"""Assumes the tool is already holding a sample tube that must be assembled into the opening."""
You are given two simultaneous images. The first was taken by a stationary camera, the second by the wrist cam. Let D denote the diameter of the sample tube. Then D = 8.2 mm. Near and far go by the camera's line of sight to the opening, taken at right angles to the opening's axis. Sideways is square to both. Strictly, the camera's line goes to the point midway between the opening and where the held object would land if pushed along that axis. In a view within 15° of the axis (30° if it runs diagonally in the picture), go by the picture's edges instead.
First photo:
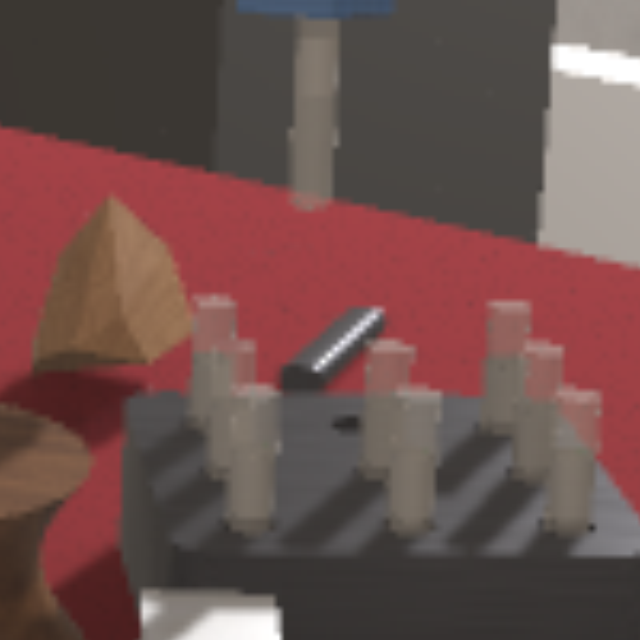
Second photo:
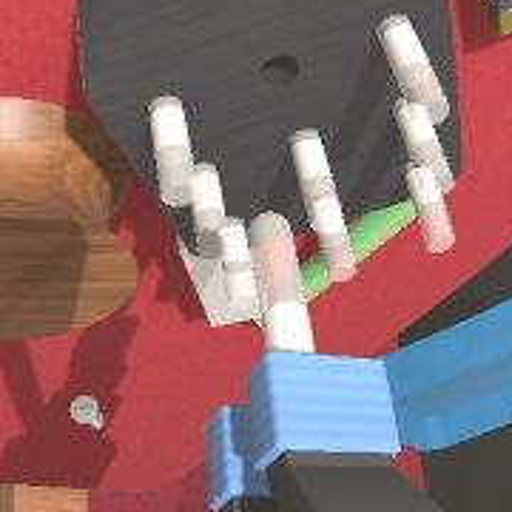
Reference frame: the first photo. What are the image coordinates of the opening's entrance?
(355, 425)

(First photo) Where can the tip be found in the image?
(310, 210)

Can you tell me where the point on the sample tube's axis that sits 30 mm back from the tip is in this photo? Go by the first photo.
(317, 55)

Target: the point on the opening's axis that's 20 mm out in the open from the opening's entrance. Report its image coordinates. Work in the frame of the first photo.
(362, 327)

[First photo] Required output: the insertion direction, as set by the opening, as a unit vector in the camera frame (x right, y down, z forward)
[-0.04, 0.96, 0.28]

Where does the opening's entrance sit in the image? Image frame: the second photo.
(279, 71)

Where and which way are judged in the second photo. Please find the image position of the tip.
(266, 217)

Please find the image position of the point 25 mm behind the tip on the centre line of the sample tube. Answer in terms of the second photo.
(286, 327)

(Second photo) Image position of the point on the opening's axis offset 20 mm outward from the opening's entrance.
(300, 138)

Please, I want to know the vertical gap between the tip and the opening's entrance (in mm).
41.3 mm

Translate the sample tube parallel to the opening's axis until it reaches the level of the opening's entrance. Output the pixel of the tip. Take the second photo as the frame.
(229, 64)

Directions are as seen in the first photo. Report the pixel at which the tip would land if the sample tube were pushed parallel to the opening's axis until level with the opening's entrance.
(298, 412)

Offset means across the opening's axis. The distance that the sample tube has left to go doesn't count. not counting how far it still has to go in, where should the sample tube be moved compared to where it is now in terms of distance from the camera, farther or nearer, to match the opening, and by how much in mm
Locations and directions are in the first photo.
nearer, 5.7 mm

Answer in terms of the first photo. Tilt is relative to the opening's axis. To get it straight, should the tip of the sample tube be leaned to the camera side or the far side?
Lean it 7° to the far side.

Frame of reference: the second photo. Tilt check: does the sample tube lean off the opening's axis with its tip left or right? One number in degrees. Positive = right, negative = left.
0

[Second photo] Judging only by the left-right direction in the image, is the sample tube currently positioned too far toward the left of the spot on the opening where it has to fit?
Yes

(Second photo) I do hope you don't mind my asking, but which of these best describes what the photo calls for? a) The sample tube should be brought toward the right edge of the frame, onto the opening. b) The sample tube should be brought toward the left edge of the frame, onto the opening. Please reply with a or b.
a

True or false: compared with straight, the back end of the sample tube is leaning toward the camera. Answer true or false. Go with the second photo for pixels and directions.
true
